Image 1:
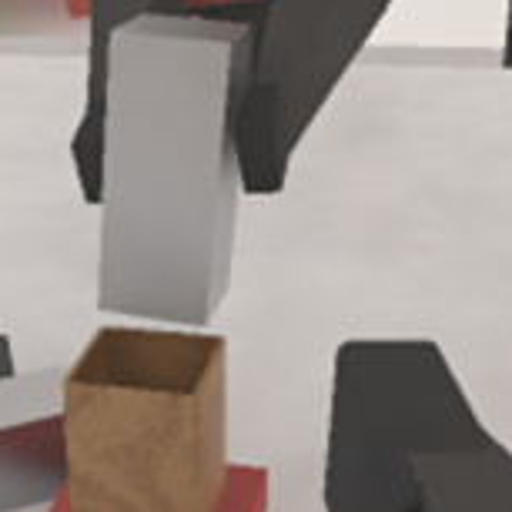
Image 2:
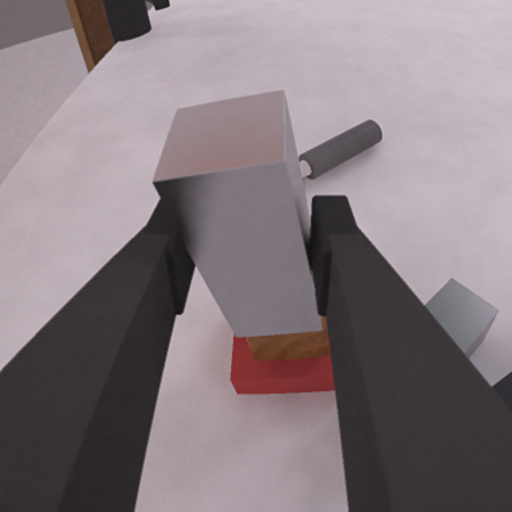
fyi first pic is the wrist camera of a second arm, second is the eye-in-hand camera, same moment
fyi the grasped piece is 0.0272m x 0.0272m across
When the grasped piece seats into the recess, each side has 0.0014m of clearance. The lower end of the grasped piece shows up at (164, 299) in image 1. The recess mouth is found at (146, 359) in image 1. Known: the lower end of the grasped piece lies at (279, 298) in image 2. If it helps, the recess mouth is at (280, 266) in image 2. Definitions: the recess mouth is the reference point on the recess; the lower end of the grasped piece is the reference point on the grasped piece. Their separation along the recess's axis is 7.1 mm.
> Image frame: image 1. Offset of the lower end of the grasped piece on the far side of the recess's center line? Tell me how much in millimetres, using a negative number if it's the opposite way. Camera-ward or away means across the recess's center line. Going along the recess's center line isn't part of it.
19
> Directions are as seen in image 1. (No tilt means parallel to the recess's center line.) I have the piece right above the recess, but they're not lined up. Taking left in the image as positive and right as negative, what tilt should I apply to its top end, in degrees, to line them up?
5.1°
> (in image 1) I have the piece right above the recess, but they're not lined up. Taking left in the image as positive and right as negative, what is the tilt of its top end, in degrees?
-5.1°
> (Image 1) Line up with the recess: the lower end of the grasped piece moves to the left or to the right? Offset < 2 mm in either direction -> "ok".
Left
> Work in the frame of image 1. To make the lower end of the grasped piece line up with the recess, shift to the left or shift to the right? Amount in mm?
Left, 5 mm
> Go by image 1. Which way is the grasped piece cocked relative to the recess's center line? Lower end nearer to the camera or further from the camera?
Nearer
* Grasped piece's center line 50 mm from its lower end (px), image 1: (179, 101)
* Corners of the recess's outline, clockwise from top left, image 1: (105, 328), (220, 338), (193, 395), (68, 382)
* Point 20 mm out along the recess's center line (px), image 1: (144, 283)
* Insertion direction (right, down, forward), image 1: [0.04, 0.89, 0.46]
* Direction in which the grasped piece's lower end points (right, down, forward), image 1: [-0.05, 0.90, 0.43]
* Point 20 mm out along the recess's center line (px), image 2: (274, 227)
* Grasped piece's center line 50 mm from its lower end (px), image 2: (241, 187)
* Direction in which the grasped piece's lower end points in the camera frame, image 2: [0.19, 0.70, 0.69]
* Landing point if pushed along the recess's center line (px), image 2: (281, 310)
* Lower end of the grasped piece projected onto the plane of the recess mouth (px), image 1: (165, 324)
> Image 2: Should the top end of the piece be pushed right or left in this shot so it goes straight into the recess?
Right.
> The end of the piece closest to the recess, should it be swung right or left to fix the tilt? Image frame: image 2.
It should be swung left.
